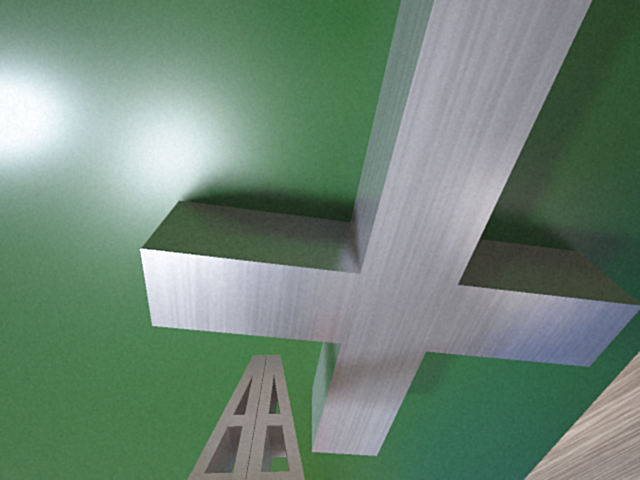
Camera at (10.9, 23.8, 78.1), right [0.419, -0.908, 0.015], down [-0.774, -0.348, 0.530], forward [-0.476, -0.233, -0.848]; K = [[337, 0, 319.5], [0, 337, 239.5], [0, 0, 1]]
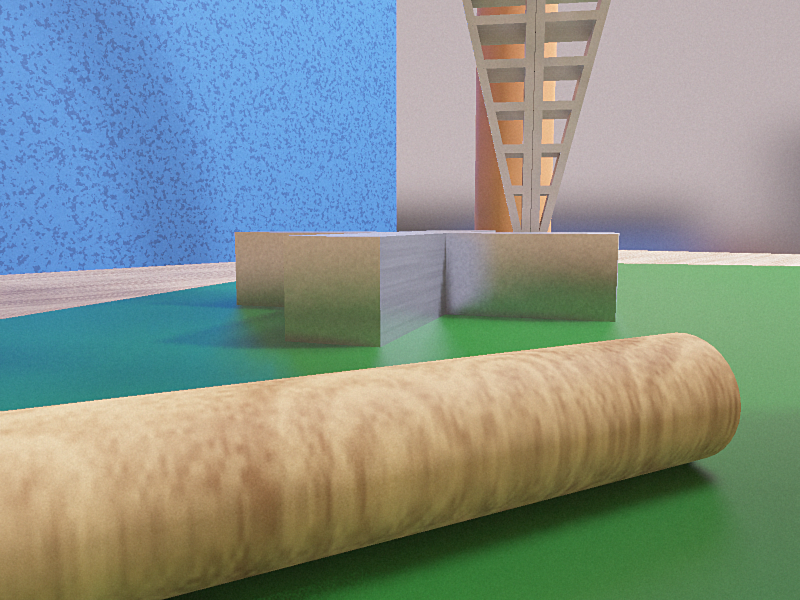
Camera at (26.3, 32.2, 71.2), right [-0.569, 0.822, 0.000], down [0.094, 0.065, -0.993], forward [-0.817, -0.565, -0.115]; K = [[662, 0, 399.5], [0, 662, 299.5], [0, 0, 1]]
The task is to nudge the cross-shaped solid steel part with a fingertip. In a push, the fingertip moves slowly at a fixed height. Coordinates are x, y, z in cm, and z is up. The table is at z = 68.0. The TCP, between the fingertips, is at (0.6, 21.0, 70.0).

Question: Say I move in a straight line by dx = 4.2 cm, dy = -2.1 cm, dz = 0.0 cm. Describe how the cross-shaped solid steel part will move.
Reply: It slides along with almost no turn.

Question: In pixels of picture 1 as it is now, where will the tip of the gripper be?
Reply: (375, 306)

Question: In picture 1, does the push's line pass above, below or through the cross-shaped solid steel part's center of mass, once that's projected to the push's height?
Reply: Through it
